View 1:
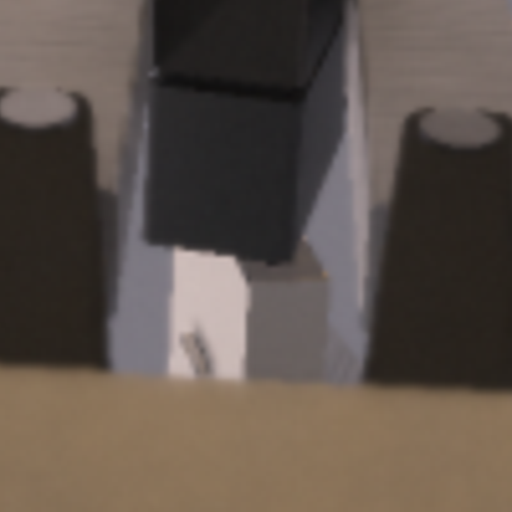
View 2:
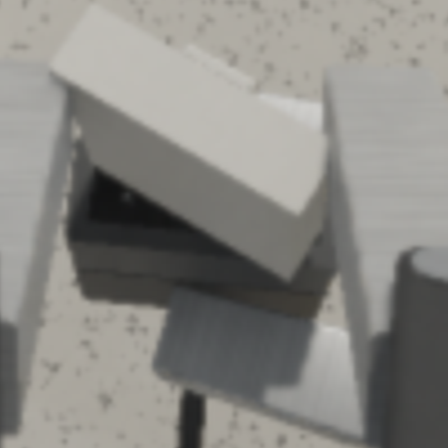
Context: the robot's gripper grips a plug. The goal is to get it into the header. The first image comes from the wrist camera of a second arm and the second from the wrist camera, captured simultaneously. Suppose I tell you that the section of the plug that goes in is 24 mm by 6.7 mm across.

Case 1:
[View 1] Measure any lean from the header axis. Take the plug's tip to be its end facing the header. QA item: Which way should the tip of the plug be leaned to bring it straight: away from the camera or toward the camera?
The tip should be leaned 3° away from the camera.
